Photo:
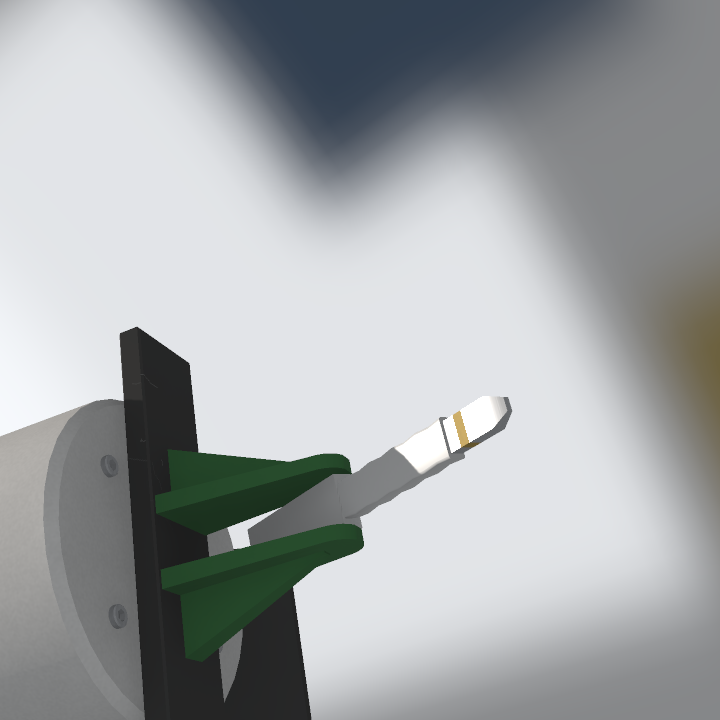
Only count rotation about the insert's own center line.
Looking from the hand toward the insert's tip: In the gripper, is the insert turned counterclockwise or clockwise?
Clockwise
